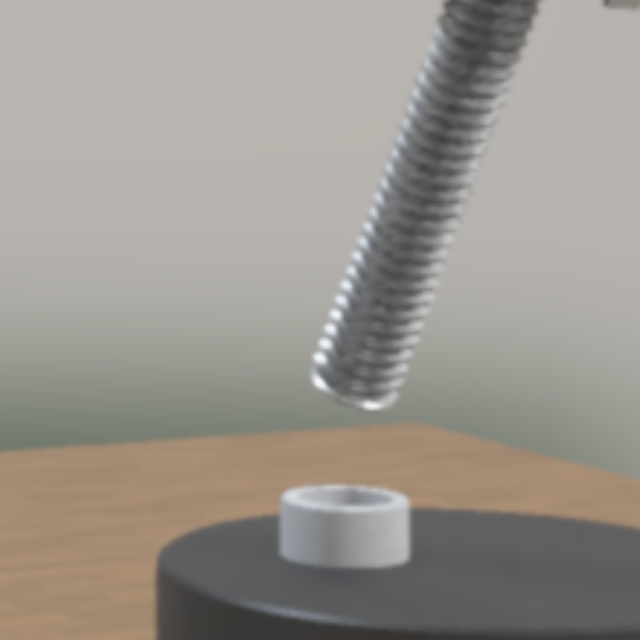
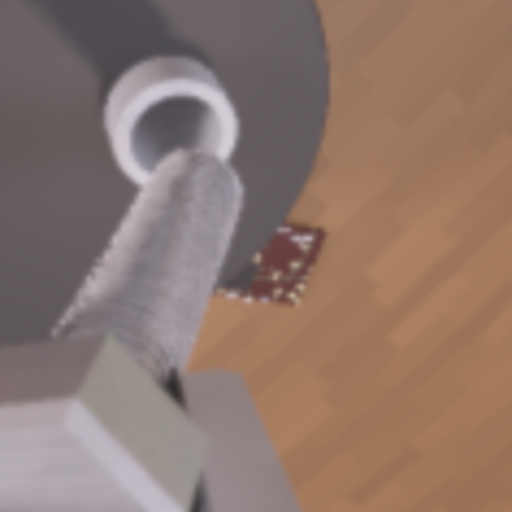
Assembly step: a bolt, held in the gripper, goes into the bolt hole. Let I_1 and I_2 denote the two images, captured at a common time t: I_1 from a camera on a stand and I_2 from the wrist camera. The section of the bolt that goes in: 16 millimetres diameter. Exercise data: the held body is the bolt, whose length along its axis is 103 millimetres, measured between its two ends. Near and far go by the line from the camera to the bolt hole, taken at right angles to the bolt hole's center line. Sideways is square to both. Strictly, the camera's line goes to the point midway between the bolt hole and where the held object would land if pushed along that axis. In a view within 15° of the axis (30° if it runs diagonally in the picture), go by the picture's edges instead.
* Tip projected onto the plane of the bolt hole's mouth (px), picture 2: (172, 139)
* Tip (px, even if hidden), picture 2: (195, 194)
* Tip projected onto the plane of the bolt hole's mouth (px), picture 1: (349, 497)
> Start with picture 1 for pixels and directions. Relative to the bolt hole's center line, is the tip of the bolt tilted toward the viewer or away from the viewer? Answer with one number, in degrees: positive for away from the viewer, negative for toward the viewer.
18.2
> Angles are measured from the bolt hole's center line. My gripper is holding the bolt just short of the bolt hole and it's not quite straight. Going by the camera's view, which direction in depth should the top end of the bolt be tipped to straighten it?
Away from the camera
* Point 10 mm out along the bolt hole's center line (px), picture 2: (188, 165)
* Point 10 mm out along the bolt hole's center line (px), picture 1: (346, 439)
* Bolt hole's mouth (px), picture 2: (176, 137)
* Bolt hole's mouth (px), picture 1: (345, 497)
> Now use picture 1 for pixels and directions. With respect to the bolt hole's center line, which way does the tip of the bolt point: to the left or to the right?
Left
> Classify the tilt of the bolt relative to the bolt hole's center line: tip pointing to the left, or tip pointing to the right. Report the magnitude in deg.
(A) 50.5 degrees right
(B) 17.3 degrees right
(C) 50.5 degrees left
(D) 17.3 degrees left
D
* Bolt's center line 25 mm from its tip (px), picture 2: (171, 245)
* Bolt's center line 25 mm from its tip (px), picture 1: (396, 264)
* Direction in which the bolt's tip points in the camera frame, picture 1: [-0.29, 0.91, 0.30]
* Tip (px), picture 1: (351, 388)
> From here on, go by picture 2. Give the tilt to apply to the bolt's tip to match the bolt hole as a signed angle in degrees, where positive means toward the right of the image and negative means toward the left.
-14.1°
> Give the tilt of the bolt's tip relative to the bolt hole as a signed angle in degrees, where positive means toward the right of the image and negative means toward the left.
+14.1°
